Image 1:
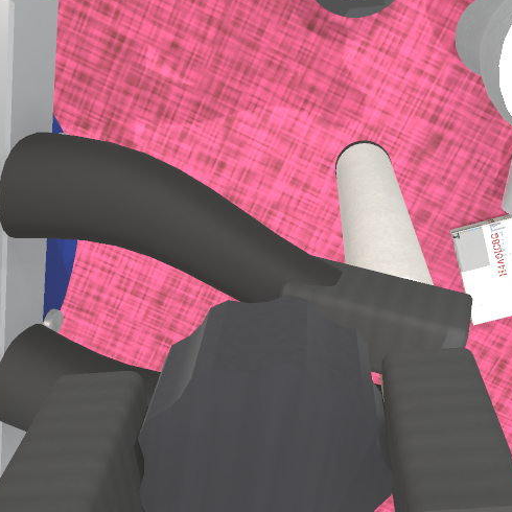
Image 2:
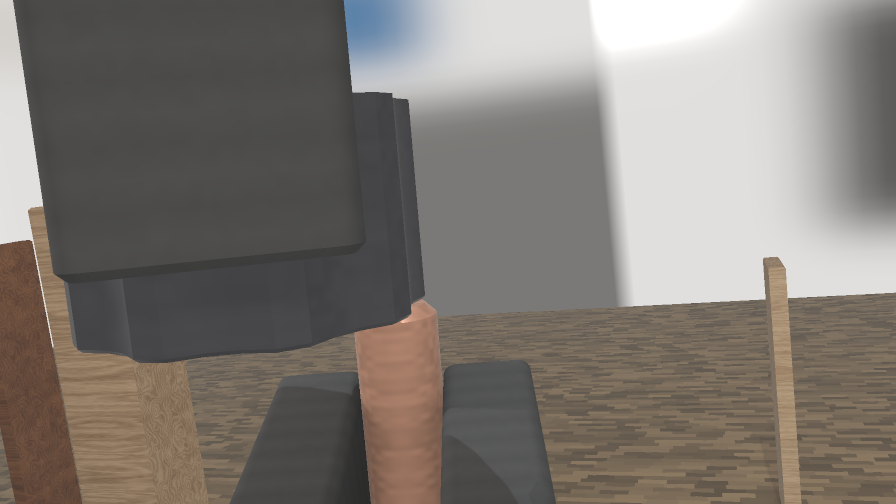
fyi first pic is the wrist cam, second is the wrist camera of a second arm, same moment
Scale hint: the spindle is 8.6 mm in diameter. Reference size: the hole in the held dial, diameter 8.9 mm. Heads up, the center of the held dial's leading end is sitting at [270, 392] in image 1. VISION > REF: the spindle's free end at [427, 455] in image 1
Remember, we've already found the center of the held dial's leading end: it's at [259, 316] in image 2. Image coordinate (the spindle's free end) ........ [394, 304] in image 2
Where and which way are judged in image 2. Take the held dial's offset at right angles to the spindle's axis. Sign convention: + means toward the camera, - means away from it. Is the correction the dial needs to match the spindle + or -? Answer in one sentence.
The correction is -.

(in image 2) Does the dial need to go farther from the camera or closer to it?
Farther from the camera, by 18.8 mm.

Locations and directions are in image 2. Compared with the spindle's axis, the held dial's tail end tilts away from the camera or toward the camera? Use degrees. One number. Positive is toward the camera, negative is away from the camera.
0
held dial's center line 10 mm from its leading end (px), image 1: [266, 443]
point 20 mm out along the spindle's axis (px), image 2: [376, 106]
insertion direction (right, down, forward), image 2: [0.08, 0.99, 0.13]
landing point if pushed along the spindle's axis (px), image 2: [264, 365]
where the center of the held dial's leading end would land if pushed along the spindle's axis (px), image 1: [272, 375]
